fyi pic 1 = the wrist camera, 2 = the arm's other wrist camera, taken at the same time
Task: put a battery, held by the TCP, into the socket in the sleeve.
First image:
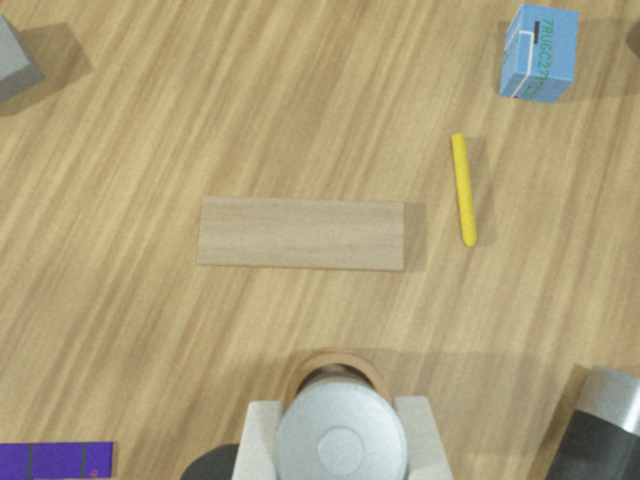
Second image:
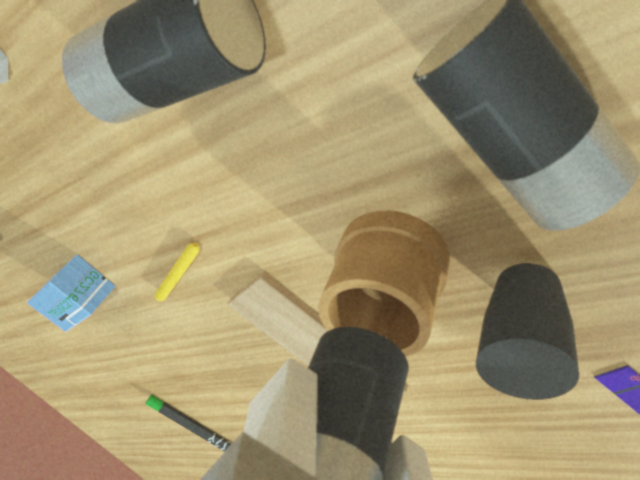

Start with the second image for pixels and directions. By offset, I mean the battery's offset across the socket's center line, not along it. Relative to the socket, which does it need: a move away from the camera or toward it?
away

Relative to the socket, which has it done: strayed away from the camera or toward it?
toward

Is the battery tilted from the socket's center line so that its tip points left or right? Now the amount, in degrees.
0 degrees

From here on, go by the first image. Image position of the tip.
[337, 417]

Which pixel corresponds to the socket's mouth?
[337, 408]

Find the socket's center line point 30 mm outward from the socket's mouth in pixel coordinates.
[337, 418]

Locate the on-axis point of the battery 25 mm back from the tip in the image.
[338, 427]

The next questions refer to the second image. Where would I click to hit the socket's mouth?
[372, 321]

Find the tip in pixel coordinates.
[362, 357]

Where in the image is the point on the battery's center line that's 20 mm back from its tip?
[346, 406]

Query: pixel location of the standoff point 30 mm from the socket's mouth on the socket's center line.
[351, 388]

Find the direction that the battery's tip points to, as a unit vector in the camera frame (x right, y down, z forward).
[0.31, -0.64, 0.71]

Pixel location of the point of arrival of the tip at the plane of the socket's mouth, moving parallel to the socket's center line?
[374, 320]

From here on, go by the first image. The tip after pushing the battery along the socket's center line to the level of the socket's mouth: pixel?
[337, 411]

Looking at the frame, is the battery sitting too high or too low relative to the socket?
Too low

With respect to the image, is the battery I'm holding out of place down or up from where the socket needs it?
down
